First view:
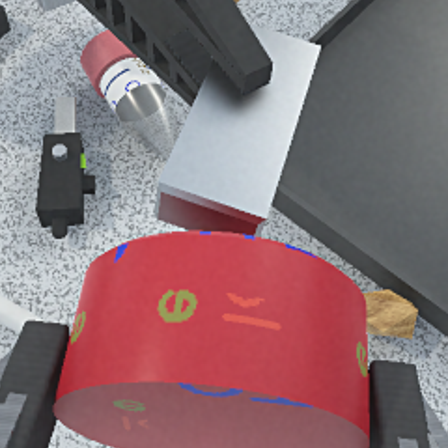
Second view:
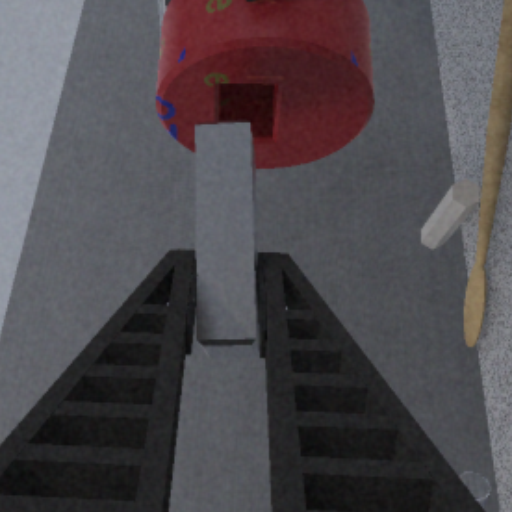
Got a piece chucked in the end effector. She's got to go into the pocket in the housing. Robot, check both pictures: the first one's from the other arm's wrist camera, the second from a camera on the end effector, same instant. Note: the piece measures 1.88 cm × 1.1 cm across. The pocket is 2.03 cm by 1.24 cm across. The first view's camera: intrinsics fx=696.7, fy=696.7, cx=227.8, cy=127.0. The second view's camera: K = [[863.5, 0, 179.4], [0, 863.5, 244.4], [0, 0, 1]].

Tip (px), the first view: (205, 222)
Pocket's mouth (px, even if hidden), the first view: (228, 287)
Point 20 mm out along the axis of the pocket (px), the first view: (239, 185)
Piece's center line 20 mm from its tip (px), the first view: (239, 135)
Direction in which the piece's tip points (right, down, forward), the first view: [-0.29, 0.73, -0.62]
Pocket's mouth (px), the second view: (246, 114)
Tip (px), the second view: (226, 137)
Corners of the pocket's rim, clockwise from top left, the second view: (218, 85), (278, 86), (272, 141), (218, 140)
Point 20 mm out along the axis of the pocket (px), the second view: (245, 194)
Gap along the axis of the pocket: 9.3 mm
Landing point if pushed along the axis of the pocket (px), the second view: (227, 100)
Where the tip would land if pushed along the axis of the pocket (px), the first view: (199, 272)

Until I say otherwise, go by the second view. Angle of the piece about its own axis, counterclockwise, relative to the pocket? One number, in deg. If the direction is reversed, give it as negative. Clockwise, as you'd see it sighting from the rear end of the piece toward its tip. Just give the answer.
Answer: 5

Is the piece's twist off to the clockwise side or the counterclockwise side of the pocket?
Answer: counterclockwise

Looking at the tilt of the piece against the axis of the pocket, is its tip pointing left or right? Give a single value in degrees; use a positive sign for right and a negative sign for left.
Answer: -3

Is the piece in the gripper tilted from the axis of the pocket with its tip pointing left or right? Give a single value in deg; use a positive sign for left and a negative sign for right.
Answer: 3

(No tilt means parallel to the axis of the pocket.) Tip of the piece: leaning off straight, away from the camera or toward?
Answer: Toward

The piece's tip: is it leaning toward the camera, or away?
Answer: toward

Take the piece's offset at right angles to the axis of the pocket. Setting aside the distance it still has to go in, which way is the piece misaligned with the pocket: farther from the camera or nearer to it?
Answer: Nearer

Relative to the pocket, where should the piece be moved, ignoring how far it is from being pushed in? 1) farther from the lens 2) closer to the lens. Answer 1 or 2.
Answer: 1

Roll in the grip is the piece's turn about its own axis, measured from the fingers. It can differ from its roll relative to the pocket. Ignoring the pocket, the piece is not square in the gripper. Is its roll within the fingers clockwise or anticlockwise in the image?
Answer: Anticlockwise

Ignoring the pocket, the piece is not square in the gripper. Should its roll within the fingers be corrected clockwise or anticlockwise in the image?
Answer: Clockwise

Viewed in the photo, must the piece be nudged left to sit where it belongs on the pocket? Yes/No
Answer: No

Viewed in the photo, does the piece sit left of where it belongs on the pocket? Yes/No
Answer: Yes
